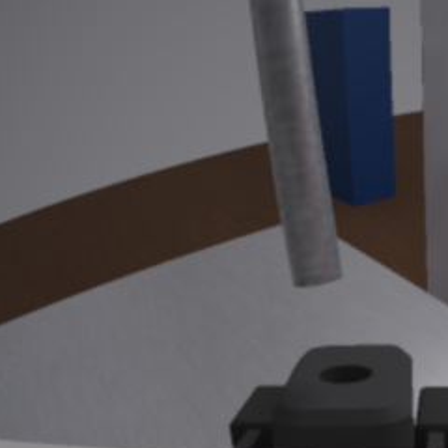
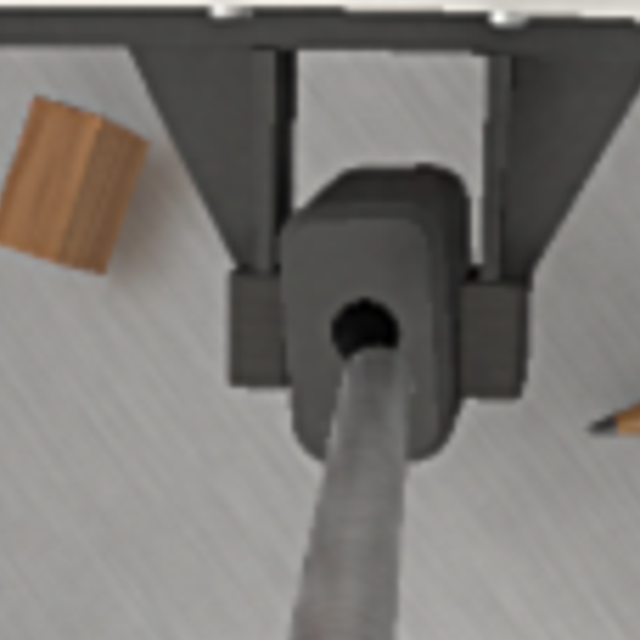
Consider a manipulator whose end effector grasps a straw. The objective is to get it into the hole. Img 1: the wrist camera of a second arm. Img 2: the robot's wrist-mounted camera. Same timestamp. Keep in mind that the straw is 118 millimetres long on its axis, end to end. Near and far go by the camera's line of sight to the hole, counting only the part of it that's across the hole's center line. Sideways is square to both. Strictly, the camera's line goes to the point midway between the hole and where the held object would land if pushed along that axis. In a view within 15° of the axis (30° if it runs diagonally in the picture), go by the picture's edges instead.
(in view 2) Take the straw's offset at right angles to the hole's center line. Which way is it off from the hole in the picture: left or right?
Right

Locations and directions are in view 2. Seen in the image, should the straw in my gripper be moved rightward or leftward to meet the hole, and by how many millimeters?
Leftward, 4.3 mm

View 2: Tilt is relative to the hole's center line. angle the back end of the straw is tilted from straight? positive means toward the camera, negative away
+5°

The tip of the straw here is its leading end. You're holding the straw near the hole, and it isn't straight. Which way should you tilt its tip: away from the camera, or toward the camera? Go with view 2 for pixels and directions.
toward

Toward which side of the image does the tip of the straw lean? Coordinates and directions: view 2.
Left

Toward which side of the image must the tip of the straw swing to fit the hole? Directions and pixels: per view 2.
Right
